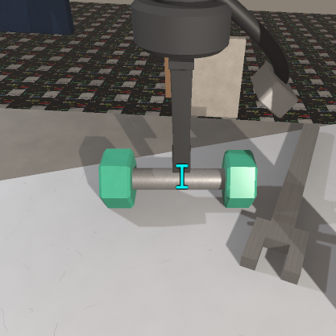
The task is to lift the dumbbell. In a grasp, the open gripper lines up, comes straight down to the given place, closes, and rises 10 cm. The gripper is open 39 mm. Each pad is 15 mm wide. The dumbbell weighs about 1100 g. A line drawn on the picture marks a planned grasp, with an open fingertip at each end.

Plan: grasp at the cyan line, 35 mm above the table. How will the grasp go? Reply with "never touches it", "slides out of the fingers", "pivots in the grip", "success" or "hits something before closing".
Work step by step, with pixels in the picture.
Open fingertips: (182, 165) and (182, 187)
Way in: clear.
The fingers overlap it by 6 mm from their tips.
They meet a corner or a slope.
That's too steep for friction to hold.
Answer: slides out of the fingers
